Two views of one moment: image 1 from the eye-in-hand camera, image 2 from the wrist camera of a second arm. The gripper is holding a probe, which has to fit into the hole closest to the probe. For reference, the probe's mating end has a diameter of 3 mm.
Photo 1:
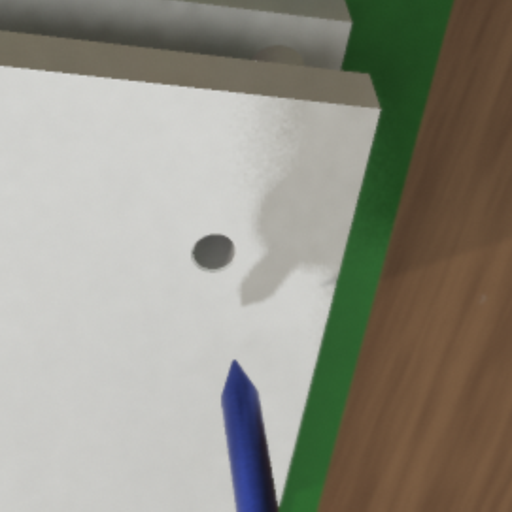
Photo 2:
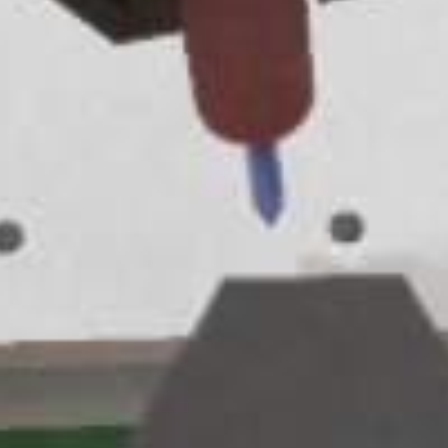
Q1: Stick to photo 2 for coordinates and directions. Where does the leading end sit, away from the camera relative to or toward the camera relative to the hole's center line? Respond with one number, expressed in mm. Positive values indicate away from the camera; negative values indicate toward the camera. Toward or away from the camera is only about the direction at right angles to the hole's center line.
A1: -1.8

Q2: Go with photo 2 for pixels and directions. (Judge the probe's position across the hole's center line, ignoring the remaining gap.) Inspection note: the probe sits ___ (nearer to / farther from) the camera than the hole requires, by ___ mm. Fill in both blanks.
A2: Nearer to, 1.8 mm

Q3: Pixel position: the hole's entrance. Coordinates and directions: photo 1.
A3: (214, 253)

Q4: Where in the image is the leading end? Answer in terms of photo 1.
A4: (234, 361)

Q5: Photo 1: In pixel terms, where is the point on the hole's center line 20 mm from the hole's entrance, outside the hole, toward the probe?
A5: (239, 414)

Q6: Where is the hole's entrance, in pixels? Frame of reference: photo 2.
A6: (346, 226)

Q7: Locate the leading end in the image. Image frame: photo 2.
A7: (271, 226)

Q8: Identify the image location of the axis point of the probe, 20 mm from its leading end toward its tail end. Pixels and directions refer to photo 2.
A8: (256, 112)

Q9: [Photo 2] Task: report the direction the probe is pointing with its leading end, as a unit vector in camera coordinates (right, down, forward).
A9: [0.01, 0.61, 0.79]

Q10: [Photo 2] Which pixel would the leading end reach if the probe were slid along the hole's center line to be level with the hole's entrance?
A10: (275, 252)

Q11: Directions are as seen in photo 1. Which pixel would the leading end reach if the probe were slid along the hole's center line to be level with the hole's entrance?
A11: (228, 322)
